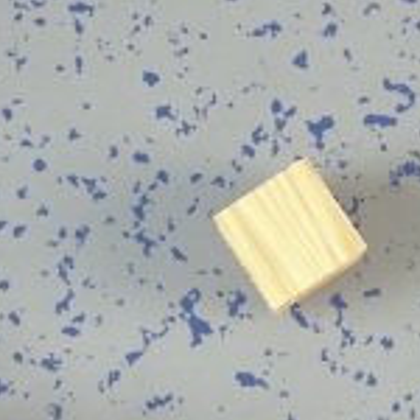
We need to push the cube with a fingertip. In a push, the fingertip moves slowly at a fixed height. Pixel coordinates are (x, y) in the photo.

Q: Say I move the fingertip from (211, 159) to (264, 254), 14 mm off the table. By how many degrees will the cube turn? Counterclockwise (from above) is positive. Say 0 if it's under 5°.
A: 21
